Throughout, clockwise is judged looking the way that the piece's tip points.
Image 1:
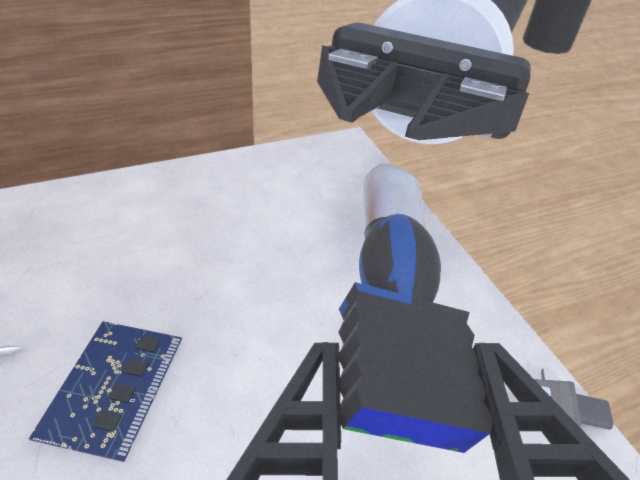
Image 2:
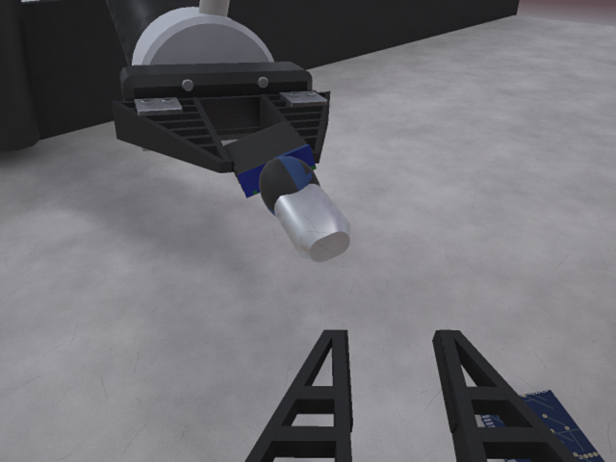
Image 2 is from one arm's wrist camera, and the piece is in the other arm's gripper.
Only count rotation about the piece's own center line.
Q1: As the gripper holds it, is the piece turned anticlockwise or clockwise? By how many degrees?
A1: 19.3 deg clockwise
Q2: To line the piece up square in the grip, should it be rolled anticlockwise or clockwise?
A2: anticlockwise
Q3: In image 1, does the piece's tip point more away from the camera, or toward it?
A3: away
